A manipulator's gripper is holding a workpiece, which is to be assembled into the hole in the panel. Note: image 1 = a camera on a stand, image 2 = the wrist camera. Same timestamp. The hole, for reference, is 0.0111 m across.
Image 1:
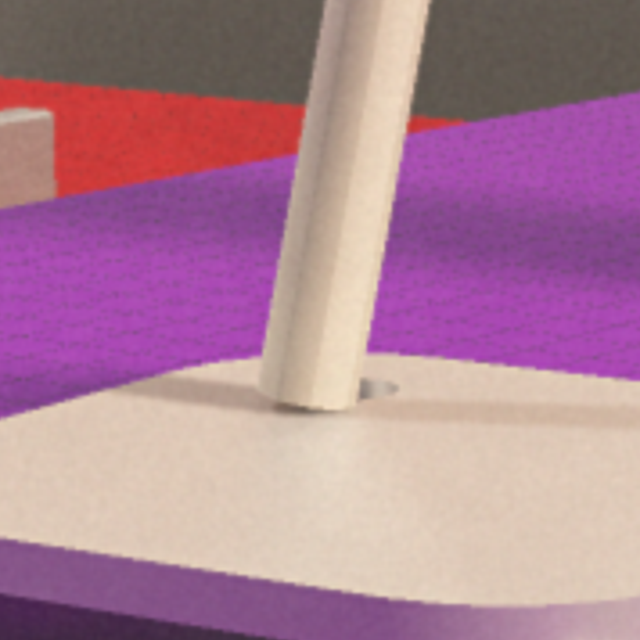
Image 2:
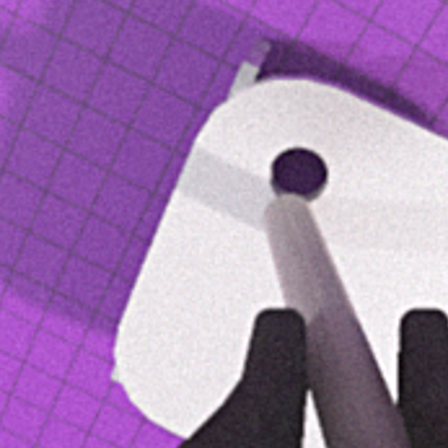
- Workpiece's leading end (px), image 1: (306, 395)
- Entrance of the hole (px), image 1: (341, 389)
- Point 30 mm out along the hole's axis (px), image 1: (339, 80)
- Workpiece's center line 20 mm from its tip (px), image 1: (343, 189)
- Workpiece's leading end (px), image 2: (288, 218)
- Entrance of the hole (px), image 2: (298, 175)
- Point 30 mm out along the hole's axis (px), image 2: (287, 238)
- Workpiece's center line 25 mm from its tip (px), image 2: (307, 273)
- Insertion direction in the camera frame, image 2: [0.00, -0.48, 0.88]
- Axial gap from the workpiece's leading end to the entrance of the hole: 1 mm
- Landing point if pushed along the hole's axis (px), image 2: (288, 216)
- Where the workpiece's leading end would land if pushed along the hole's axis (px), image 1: (306, 405)

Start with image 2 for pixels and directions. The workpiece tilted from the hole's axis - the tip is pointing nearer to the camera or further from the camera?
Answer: Further

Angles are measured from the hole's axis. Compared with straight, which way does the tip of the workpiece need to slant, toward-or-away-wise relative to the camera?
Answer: Toward the camera

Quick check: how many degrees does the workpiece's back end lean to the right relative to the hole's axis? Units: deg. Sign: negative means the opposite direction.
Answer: +10

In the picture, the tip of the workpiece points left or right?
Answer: left

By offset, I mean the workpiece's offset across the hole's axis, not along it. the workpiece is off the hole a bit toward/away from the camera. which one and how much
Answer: away, 8 mm

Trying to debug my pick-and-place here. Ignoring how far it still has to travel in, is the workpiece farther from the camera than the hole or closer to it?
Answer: Farther

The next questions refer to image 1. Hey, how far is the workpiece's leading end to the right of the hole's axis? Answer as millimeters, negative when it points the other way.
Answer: -3

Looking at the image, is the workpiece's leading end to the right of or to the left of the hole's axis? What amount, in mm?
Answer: 3 mm left
